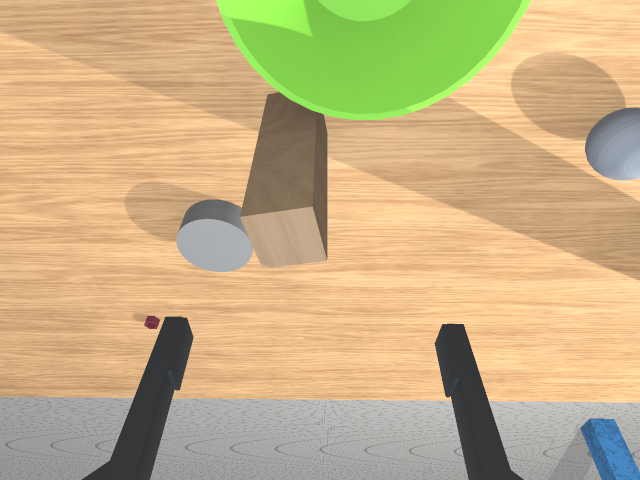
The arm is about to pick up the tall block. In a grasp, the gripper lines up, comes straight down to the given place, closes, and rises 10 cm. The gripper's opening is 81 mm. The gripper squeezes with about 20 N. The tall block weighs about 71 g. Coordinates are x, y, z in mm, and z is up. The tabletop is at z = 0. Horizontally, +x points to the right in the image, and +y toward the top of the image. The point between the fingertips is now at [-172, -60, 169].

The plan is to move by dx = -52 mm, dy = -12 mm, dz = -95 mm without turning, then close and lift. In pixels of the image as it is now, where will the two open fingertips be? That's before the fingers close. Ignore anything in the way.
[136, 180] and [296, 185]

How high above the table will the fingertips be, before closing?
74 mm

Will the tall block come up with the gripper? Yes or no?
No
